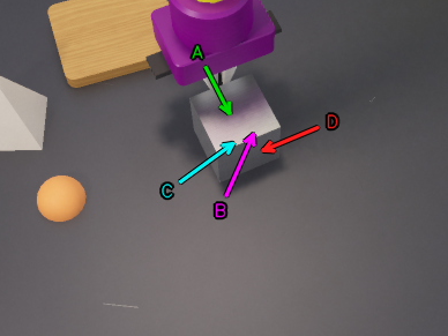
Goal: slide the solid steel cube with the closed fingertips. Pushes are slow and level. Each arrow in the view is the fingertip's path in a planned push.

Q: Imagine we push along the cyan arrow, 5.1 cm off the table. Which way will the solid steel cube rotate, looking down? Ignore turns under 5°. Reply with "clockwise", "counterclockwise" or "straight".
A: counterclockwise
